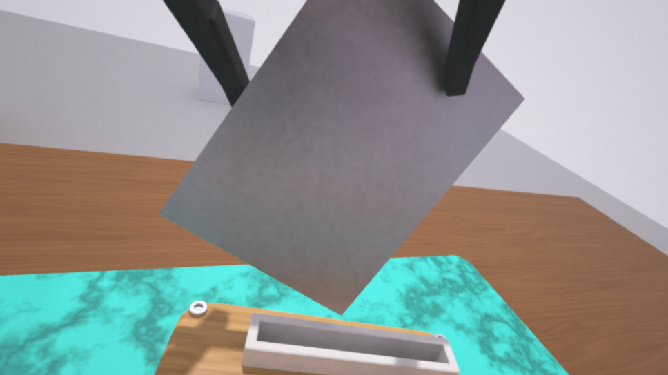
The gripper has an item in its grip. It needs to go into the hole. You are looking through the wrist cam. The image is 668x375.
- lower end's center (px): (259,265)
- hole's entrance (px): (358,342)
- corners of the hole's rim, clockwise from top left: (260,320), (443,344), (450,363), (256,340)
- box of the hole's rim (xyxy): [256, 320, 450, 363]
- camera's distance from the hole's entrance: 12.7 cm
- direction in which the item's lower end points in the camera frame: [-0.61, 0.78, 0.14]
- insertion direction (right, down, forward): [-0.28, 0.83, 0.49]
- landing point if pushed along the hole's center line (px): (251,303)
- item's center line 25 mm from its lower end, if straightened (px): (273,203)
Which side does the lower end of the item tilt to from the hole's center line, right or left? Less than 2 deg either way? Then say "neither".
left
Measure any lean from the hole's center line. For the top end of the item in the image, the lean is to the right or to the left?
right
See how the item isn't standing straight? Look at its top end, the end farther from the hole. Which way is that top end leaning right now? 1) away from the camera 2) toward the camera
1
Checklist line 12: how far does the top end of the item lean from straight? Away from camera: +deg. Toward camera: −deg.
20°
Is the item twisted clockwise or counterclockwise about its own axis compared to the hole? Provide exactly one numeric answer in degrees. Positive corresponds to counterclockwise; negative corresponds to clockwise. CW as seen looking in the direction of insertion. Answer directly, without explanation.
-1
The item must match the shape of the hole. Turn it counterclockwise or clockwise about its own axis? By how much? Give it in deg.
1 deg counterclockwise
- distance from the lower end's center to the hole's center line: 40 mm
